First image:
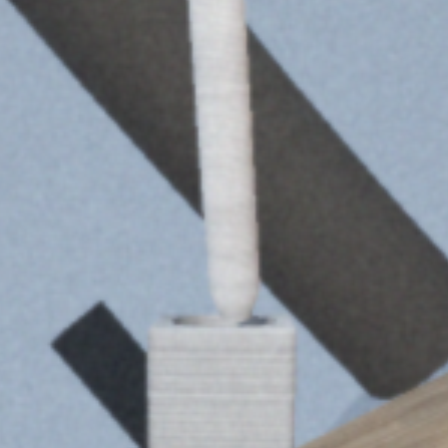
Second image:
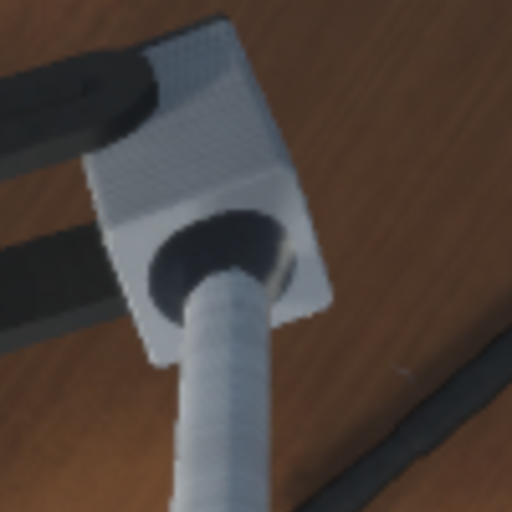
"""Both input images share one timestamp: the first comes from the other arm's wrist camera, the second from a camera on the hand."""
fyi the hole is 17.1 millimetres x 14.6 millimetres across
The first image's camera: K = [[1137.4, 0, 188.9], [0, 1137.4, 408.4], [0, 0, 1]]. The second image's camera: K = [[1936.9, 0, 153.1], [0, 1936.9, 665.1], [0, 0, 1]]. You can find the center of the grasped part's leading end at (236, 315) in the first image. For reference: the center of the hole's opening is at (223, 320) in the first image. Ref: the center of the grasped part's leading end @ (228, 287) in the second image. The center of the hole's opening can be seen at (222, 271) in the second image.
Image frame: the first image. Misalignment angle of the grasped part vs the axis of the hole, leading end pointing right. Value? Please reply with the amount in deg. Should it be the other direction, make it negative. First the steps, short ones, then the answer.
Leading end at (236, 315)
30 mm back along its center line: (222, 95)
If it were straight, that would be at (237, 94)
The difference has a component of 15.0 px left
At about 7.53 px/mm, that's 15.0 / 7.53 = 2.0 mm
Its back end leans asin(2.0 / 30) = 4° that way, so its leading end points right
Final answer: 4

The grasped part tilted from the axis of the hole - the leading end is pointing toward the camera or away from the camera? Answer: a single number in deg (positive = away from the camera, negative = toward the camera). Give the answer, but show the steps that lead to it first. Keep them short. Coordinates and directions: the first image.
If it were straight, the grasped part would be seen about 85° from end-on
It's seen about 73° from end-on
Its back end leans 85 - 73 = 12° toward the camera, so its leading end points away from the camera
Final answer: 12

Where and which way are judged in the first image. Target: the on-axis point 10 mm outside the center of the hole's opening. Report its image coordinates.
(223, 248)

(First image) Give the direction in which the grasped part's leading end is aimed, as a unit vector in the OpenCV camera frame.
[0.07, 0.93, 0.36]

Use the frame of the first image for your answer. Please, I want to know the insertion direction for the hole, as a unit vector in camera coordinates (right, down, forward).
[0.00, 0.98, 0.17]

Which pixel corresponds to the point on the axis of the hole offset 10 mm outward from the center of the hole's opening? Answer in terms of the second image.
(239, 320)

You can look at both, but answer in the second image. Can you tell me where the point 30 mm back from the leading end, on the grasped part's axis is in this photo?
(222, 448)

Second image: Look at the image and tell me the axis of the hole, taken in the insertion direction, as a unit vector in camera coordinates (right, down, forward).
[-0.16, -0.68, 0.72]

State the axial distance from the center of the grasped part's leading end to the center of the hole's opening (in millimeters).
0.7 mm

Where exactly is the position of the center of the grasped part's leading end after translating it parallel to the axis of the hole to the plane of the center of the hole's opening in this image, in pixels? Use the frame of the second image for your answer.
(227, 283)

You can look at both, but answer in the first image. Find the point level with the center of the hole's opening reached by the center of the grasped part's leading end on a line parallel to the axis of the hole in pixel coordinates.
(236, 320)
